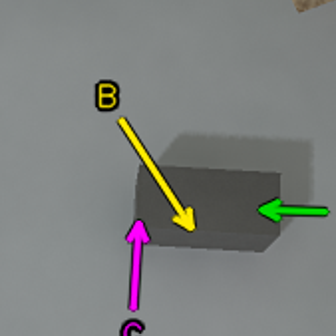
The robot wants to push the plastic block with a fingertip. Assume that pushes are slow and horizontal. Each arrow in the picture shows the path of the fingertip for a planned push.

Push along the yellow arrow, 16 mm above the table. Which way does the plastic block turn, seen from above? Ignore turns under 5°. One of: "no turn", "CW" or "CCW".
CCW
